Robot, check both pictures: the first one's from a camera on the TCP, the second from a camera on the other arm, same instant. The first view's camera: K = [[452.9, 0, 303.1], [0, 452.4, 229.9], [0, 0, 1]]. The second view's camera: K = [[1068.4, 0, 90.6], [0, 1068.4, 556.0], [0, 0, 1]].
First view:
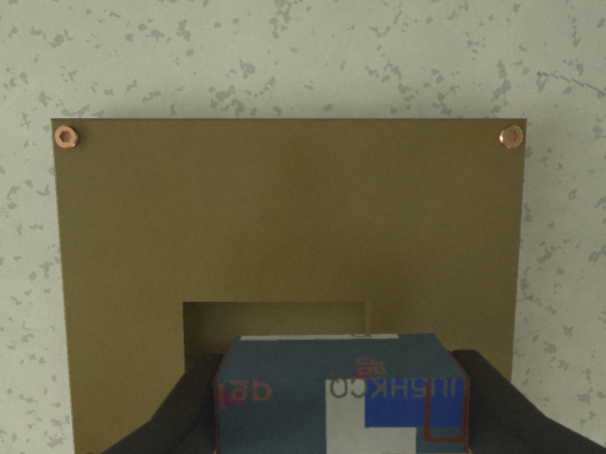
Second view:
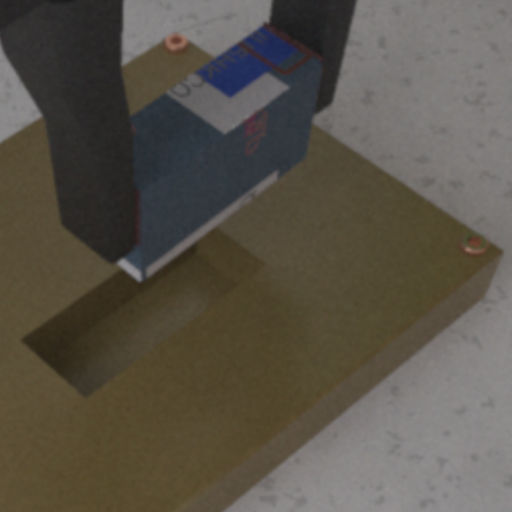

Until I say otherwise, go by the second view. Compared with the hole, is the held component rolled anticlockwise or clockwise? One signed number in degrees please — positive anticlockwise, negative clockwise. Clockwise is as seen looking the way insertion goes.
1.0

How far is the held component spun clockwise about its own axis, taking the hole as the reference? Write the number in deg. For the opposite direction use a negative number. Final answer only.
-1.0

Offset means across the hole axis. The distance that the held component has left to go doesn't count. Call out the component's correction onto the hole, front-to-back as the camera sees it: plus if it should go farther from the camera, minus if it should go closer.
-11.7 mm
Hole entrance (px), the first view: (277, 337)
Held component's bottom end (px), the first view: (334, 364)
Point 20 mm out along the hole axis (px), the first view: (273, 364)
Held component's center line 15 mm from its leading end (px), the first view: (338, 393)
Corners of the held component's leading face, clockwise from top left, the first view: (235, 335), (434, 333), (432, 393), (238, 395)
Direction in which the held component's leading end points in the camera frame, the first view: [0.01, -0.14, 0.99]
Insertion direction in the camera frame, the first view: [-0.01, -0.13, 0.99]
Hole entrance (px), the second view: (145, 301)
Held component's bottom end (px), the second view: (198, 198)
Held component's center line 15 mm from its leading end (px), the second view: (202, 144)
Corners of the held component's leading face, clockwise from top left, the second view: (87, 240), (251, 121), (305, 158), (141, 283)
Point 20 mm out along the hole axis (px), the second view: (146, 238)
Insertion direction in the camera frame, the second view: [0.04, 0.47, 0.88]
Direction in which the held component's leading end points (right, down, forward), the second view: [0.04, 0.45, 0.89]
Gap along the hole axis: 20.7 mm
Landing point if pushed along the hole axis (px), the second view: (194, 265)
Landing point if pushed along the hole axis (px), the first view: (329, 336)
